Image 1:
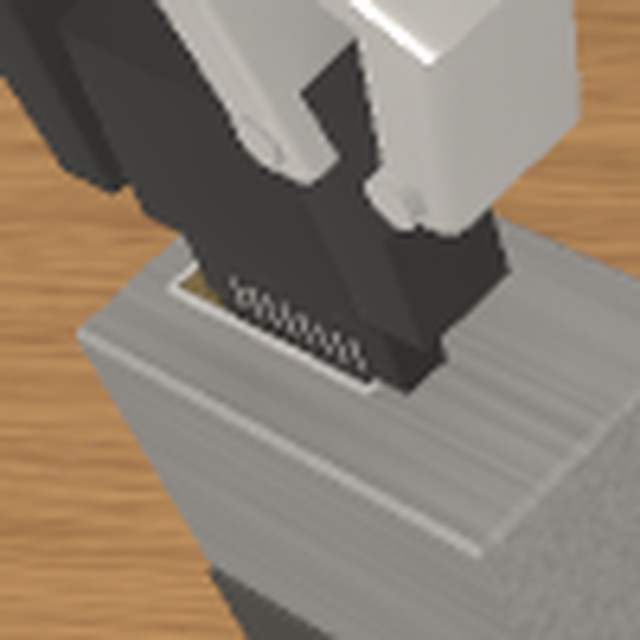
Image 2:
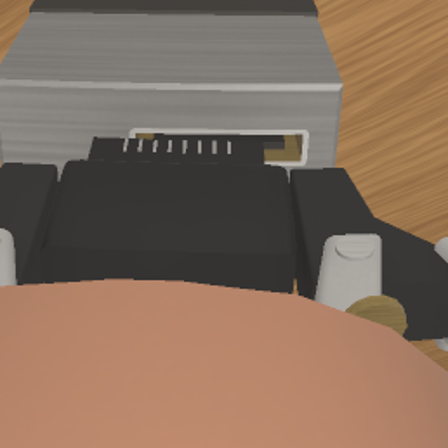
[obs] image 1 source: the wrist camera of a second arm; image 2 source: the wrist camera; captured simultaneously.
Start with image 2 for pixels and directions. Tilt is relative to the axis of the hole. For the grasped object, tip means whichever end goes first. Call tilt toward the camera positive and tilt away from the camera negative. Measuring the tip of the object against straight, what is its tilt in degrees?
+3°

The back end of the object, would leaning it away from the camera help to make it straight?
No

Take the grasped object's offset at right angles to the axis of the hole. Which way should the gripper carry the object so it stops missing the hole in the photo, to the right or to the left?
It should carry it to the right.

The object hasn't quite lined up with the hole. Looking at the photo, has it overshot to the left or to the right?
It has overshot to the left.

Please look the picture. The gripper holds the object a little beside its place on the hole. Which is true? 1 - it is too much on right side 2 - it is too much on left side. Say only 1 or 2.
2
